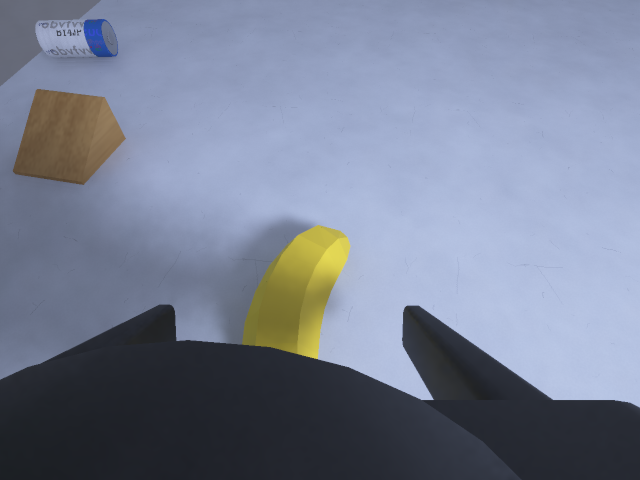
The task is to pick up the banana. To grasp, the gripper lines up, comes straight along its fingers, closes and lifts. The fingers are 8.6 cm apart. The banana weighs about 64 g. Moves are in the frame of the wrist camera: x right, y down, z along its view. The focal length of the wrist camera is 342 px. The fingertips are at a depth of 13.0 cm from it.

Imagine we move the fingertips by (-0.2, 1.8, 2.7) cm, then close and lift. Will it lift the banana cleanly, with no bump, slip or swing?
Yes.
